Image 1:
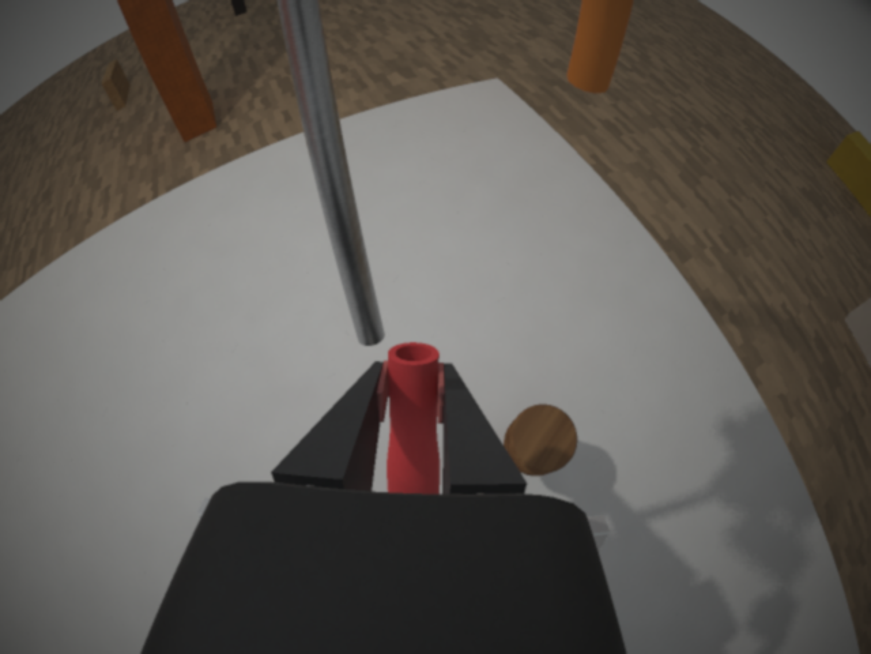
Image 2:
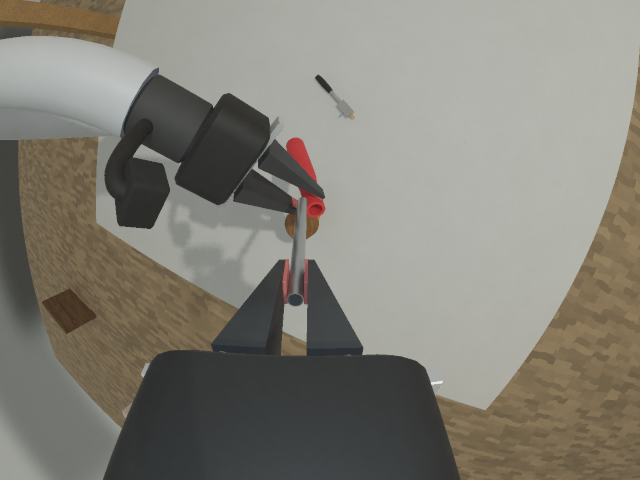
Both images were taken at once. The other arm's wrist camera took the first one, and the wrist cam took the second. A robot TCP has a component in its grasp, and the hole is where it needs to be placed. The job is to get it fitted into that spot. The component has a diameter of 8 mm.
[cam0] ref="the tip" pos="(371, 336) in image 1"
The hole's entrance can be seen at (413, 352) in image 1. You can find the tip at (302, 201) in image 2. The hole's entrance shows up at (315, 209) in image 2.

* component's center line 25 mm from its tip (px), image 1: (352, 263)
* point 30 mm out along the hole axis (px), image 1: (414, 273)
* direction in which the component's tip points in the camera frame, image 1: [0.10, 0.75, 0.66]
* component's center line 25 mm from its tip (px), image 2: (301, 212)
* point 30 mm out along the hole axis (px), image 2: (322, 231)
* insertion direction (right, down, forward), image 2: [-0.20, -0.69, 0.69]
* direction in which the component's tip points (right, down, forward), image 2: [-0.02, -0.46, 0.89]
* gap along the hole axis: 18.9 mm
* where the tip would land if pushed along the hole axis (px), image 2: (299, 188)
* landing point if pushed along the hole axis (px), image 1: (373, 392)
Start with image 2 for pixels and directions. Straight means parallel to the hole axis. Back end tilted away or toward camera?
toward
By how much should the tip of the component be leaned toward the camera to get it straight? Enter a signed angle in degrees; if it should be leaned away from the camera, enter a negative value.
19°
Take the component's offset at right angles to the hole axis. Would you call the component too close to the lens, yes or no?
Yes
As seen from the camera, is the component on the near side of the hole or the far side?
near
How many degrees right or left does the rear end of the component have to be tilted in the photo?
6° right.
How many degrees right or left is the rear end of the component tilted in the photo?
6° left.
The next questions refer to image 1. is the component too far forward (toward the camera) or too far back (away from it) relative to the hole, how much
too far forward, 27.5 mm
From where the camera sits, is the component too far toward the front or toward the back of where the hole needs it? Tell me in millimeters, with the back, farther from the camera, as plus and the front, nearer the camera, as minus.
-27.5 mm
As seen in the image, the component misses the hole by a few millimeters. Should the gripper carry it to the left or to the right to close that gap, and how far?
To the right, 13.6 mm
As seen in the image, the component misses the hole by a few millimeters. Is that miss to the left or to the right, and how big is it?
To the left, 13.6 mm
